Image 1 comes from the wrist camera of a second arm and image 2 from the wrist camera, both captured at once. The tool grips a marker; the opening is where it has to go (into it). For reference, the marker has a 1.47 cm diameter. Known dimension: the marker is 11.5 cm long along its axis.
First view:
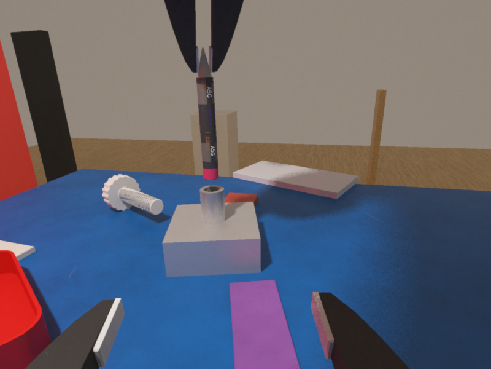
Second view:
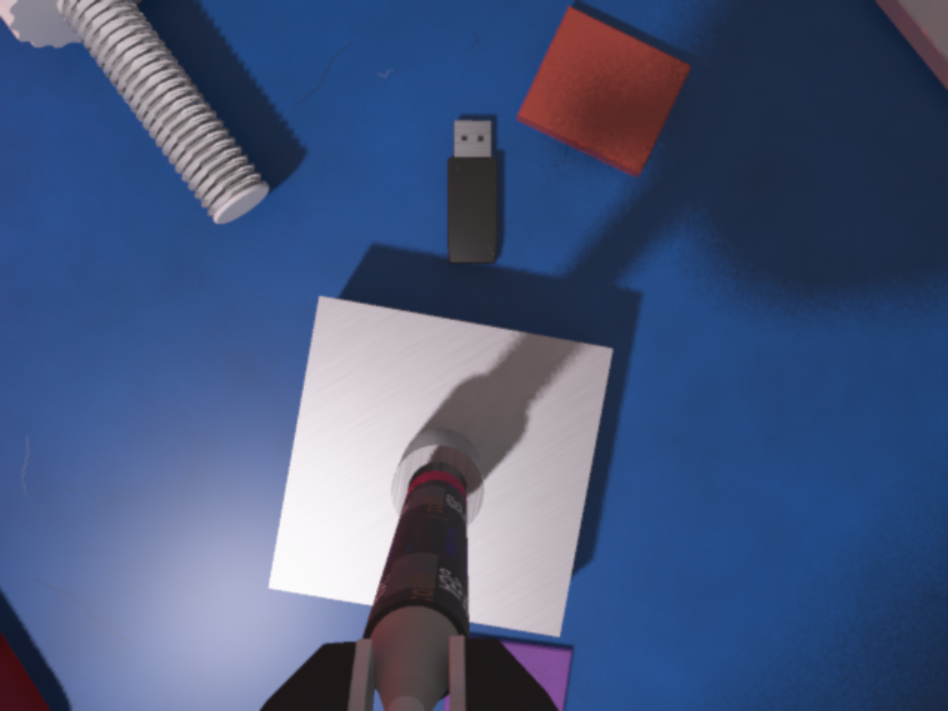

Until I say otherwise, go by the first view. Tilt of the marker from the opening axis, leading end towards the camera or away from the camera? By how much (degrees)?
Away, 0.4 degrees

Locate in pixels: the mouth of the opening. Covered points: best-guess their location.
[211, 189]

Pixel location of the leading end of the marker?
[211, 178]

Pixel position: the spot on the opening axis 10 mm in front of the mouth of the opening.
[211, 179]

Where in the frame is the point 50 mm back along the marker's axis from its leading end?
[207, 125]

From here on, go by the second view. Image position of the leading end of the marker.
[436, 500]

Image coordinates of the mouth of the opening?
[437, 491]

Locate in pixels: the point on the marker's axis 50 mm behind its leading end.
[427, 561]

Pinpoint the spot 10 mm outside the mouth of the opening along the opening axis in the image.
[436, 499]

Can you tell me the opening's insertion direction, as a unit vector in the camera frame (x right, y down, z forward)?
[-0.02, -0.04, 1.00]

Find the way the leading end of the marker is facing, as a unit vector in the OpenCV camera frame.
[-0.02, -0.05, 1.00]

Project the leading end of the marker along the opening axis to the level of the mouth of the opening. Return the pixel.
[437, 490]

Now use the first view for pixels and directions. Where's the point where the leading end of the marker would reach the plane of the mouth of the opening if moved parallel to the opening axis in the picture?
[211, 189]
